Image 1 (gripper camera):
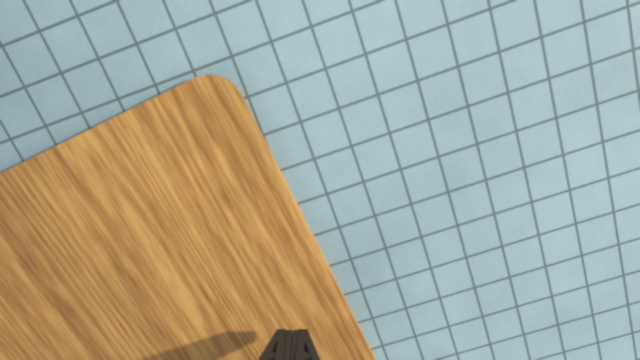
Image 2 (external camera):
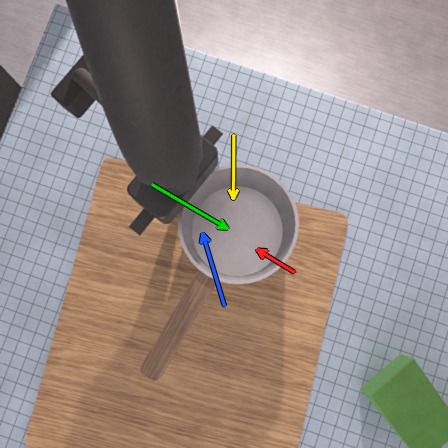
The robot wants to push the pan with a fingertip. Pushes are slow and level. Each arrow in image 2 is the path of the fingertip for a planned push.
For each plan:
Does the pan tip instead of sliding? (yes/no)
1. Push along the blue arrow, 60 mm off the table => no
